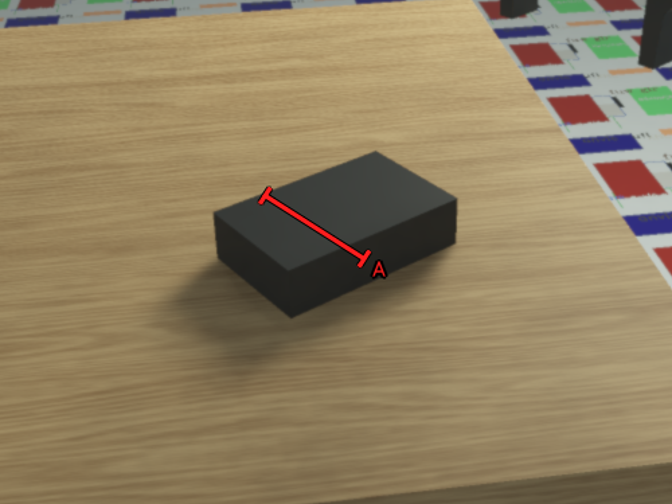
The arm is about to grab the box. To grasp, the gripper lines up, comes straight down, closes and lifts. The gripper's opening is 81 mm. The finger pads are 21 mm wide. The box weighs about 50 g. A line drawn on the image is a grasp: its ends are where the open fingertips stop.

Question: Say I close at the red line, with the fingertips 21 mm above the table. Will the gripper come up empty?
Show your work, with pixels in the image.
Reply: Open fingertips: (265, 195) and (364, 258)
Way in: clear.
The fingers overlap it by 7 mm from their tips.
Width at the pads: 68 mm
Once gripped, the pads press on it head-on.
Weight: about 50 g
Center of mass: (336, 228), 15 mm horizontally from the middle of where it's gripped
The pads can hold that.
Answer: No.
